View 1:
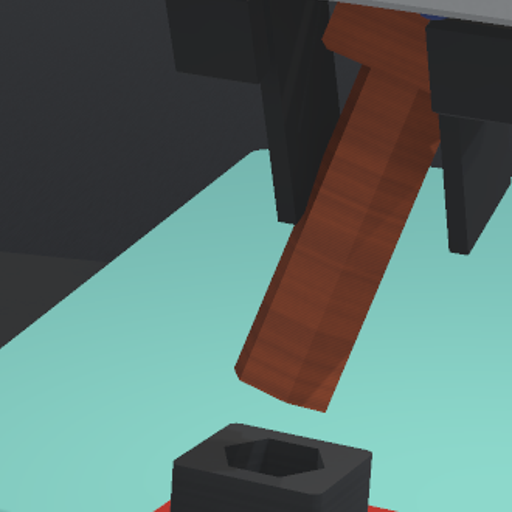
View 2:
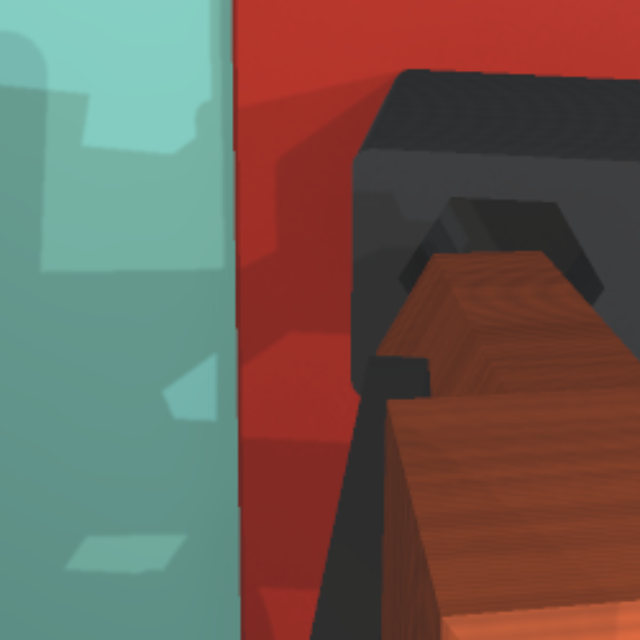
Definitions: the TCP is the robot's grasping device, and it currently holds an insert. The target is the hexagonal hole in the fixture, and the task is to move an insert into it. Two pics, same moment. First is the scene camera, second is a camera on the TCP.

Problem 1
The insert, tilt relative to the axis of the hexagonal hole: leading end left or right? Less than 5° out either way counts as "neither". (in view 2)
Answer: Left
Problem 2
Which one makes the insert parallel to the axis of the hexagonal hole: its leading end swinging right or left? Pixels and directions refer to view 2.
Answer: Right
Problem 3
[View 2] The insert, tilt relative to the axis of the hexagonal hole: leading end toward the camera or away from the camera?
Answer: Away
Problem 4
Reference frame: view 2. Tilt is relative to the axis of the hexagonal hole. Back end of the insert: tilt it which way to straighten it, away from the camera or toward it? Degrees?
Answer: Away from the camera, 18°
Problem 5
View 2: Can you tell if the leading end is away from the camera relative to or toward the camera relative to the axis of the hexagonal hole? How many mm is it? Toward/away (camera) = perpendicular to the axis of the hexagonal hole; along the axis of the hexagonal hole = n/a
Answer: Toward, 0.2 mm
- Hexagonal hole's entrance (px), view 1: (274, 457)
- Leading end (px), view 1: (279, 390)
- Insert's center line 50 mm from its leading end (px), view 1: (406, 88)
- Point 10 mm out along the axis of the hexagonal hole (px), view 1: (278, 395)
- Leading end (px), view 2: (486, 347)
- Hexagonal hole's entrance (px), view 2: (501, 283)
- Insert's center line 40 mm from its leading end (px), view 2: (595, 551)
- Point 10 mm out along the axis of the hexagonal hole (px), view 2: (487, 345)
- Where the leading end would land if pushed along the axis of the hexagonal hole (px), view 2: (501, 280)
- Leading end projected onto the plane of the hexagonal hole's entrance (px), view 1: (274, 456)
